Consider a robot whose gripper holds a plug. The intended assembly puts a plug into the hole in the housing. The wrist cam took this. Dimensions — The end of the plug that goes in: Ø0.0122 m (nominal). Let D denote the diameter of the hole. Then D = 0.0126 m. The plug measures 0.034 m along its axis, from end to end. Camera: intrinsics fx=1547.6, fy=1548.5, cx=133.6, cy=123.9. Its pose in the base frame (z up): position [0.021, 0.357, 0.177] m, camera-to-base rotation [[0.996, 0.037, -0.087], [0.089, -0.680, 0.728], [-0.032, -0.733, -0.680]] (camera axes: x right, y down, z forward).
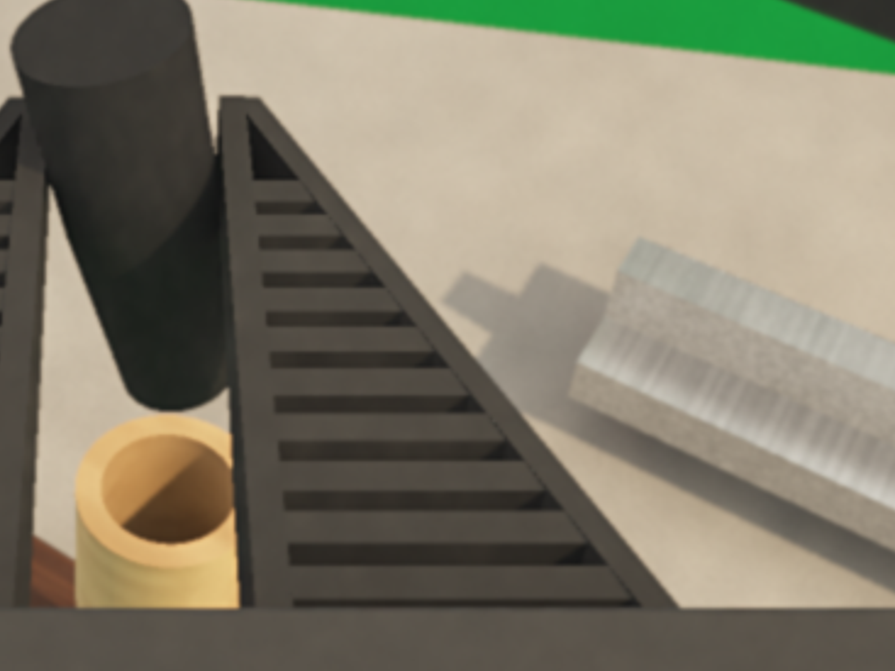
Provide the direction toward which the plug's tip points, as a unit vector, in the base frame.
[0.15, -0.09, -0.98]

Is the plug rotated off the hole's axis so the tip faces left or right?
right

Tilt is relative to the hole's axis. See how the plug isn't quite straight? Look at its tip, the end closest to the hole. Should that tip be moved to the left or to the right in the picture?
Left

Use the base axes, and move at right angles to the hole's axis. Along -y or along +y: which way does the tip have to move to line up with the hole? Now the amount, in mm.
+y, 4 mm

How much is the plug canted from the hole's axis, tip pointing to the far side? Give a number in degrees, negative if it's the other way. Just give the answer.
-1

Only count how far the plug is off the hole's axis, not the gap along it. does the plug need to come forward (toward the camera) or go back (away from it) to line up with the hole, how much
back, 4 mm

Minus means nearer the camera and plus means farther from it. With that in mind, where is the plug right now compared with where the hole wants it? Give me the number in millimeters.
-4 mm

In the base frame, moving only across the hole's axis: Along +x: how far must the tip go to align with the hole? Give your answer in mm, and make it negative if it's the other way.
-1

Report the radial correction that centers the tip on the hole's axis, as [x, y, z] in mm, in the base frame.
[-0.5, 4.2, -0.3]

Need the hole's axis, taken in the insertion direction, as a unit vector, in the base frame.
[-0.04, -0.07, -1.00]
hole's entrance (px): (168, 487)
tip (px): (179, 368)
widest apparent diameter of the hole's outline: 136 px
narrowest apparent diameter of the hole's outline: 110 px
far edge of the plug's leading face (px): (181, 327)
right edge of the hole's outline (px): (236, 491)
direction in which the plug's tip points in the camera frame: [0.18, 0.79, 0.59]
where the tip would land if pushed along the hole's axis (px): (171, 525)
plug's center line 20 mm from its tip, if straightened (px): (188, 185)
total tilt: 11 degrees
